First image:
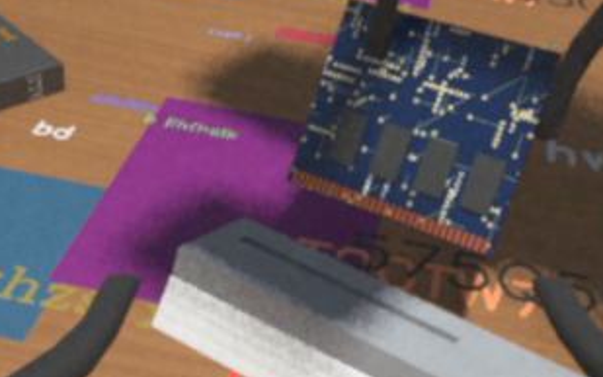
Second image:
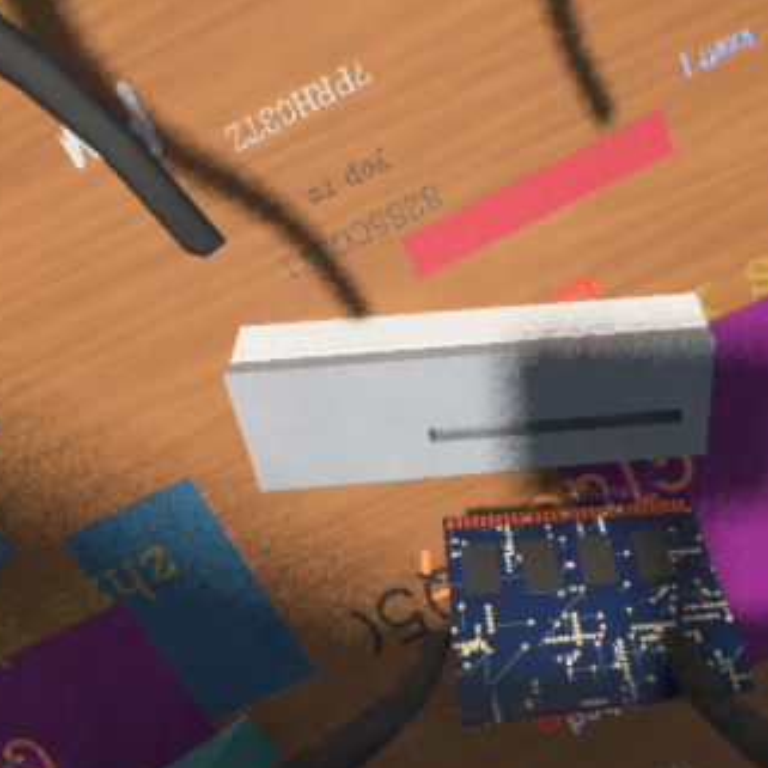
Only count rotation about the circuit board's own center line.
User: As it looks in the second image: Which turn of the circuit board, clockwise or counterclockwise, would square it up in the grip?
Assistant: counterclockwise

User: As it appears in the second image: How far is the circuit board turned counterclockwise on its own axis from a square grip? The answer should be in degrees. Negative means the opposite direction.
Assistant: -3

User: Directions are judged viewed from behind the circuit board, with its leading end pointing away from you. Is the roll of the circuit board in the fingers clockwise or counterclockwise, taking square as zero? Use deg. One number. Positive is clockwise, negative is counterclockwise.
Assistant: 3
